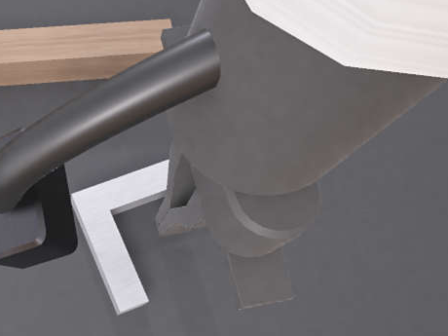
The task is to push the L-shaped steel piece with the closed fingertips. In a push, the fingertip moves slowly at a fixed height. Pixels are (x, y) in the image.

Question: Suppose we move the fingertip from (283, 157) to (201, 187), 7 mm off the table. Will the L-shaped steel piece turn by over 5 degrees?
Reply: No.
